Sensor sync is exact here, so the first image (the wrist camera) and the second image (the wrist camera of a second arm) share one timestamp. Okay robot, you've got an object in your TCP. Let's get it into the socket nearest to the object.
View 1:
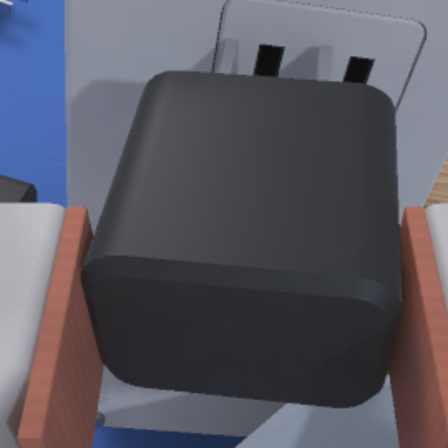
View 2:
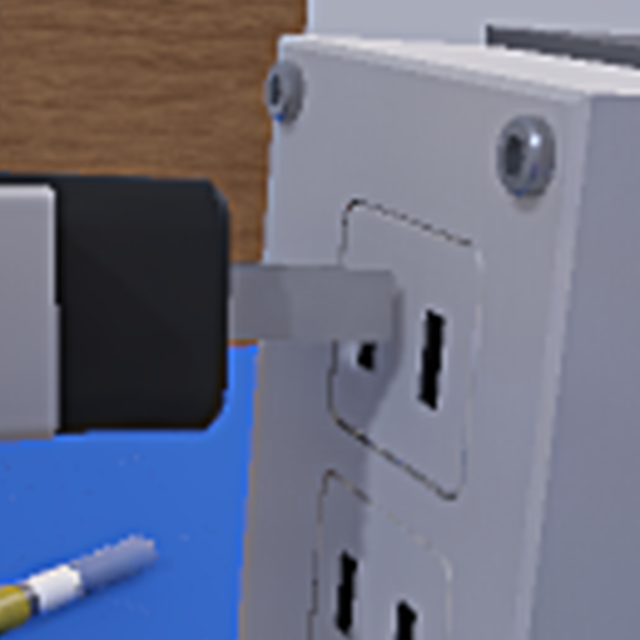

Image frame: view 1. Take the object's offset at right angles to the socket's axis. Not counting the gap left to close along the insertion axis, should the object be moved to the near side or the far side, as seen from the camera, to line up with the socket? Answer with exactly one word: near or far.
far

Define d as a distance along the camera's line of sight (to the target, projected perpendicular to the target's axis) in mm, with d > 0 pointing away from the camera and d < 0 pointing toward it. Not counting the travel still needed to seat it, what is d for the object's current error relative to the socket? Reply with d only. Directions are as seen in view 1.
-3.9

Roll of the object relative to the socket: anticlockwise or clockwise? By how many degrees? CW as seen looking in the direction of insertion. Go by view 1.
9° anticlockwise

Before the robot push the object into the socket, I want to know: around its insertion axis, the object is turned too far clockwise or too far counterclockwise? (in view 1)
Too far counterclockwise

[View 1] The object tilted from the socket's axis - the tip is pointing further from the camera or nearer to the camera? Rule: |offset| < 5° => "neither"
neither

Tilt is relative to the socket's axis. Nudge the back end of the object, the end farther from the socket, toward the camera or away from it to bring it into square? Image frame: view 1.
Away from it

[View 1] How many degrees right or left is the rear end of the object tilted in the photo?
6° left.

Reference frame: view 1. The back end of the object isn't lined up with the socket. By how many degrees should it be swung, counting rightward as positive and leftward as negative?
+6°
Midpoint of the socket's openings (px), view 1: (311, 75)
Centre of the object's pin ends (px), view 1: (279, 59)
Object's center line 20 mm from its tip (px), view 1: (264, 158)
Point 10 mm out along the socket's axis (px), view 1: (315, 122)
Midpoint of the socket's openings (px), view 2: (399, 342)
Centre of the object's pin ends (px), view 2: (367, 301)
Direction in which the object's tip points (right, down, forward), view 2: [0.95, 0.00, 0.30]
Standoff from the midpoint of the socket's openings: 1.0 mm
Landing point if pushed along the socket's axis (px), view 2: (377, 301)
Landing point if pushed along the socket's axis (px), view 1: (278, 55)
